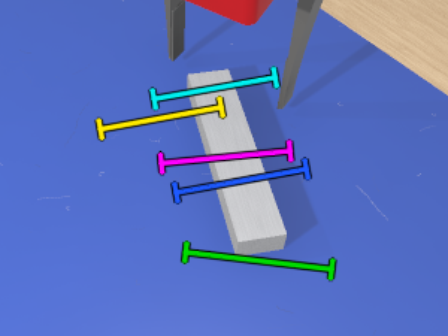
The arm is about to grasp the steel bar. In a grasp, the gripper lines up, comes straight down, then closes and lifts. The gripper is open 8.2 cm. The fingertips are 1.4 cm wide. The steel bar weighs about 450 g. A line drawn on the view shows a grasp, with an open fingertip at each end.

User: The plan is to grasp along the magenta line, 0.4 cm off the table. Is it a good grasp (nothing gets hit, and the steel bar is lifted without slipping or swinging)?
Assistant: Yes.
